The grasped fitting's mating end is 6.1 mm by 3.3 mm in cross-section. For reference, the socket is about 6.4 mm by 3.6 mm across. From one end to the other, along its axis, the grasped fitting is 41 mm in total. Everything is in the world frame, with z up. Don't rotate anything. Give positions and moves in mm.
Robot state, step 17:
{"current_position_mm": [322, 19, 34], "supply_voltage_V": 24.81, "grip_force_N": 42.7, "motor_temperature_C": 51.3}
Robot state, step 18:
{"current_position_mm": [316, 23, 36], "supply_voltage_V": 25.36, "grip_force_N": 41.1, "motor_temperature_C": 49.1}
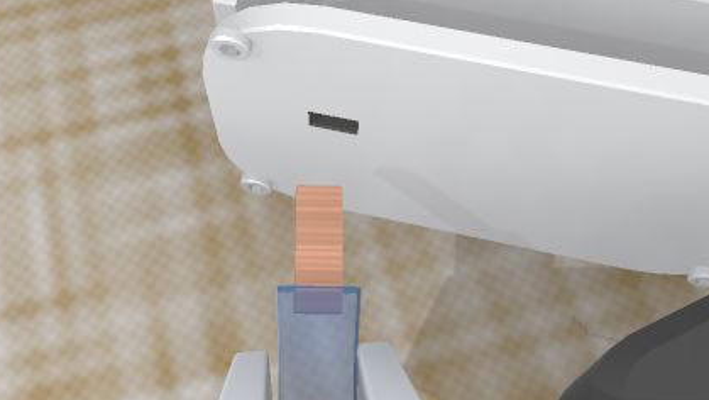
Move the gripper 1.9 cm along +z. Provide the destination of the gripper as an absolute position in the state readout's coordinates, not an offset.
[316, 23, 55]
